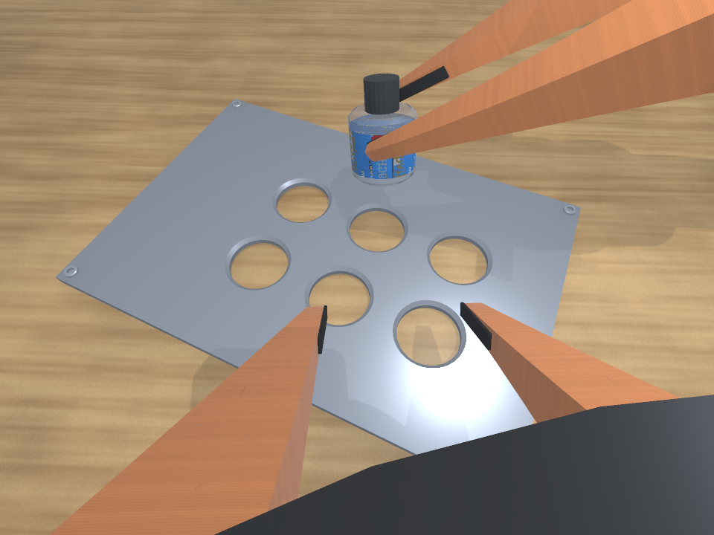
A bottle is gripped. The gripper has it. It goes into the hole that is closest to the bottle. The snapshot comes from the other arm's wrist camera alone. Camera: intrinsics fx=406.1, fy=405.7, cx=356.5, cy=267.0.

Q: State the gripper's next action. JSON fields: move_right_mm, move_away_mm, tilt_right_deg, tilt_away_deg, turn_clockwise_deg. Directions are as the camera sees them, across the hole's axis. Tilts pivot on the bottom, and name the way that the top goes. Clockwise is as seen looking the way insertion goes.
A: {"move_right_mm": -1.3, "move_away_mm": 0.2, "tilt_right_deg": 5, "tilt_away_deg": -20, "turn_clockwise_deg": 0}
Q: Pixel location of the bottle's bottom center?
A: (383, 174)
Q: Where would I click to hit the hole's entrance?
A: (377, 226)
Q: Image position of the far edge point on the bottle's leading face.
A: (385, 163)
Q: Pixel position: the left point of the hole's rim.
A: (349, 224)
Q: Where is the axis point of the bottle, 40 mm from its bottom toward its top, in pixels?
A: (381, 78)
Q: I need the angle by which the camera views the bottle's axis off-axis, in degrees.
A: 65°
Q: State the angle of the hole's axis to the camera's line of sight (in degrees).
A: 38°
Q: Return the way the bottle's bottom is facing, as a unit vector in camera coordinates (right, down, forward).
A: [0.06, 0.79, 0.61]
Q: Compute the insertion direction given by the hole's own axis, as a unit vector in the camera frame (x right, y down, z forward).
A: [0.00, 0.53, 0.85]
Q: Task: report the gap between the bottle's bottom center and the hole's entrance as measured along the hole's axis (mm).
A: 38 mm
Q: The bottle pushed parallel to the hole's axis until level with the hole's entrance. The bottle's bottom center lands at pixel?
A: (379, 227)
